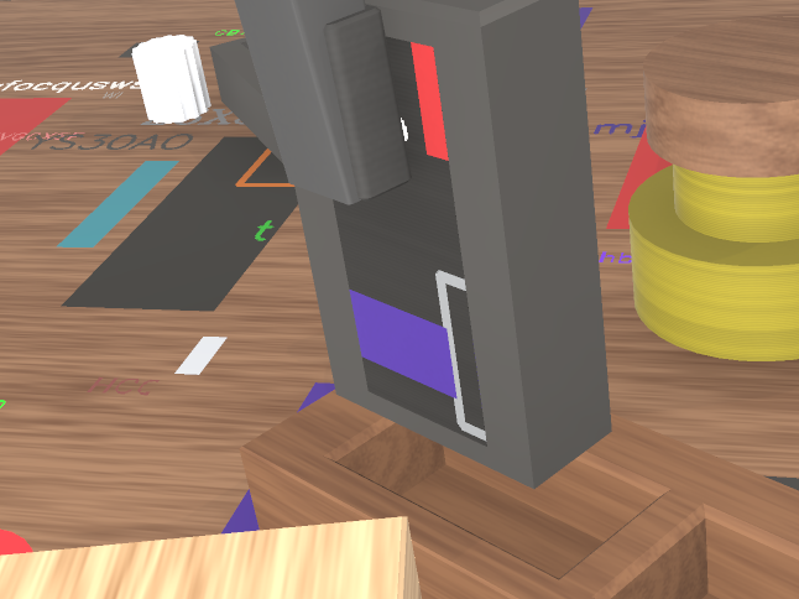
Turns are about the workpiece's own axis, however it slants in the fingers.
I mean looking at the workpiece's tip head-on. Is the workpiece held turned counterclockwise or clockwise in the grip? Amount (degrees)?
Clockwise, 5°
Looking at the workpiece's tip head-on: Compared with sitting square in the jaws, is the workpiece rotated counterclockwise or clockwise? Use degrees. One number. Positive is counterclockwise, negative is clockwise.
-5
